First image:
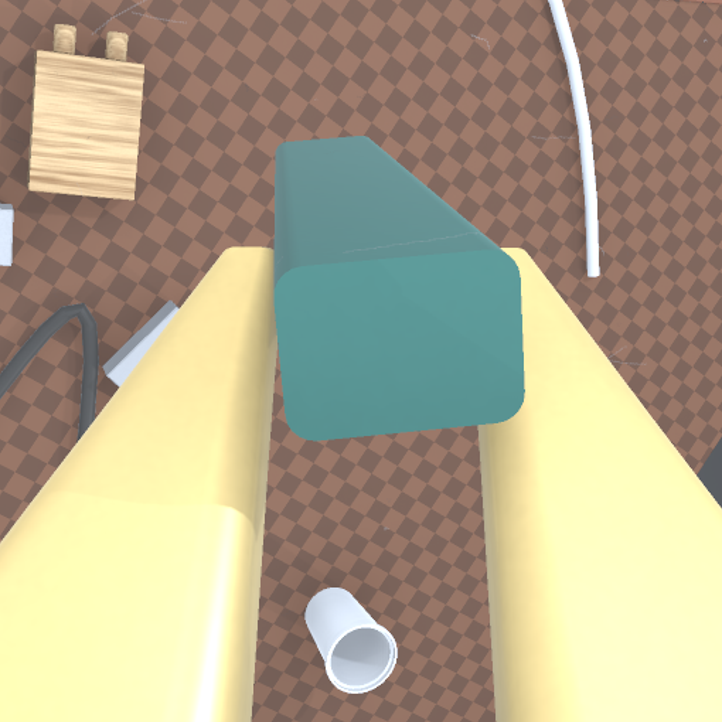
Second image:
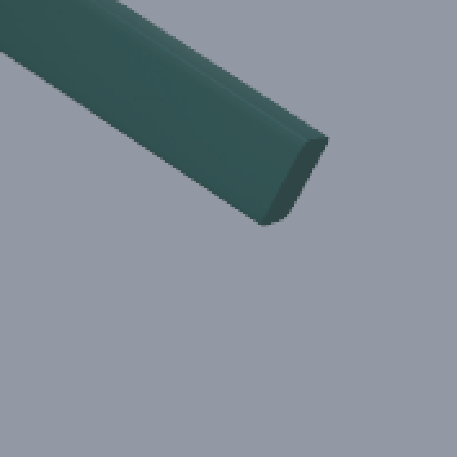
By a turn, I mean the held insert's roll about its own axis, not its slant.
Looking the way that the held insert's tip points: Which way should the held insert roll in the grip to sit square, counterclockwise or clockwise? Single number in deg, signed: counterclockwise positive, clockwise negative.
-4

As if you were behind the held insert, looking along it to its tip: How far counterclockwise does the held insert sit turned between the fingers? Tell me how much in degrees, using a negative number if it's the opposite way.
+4
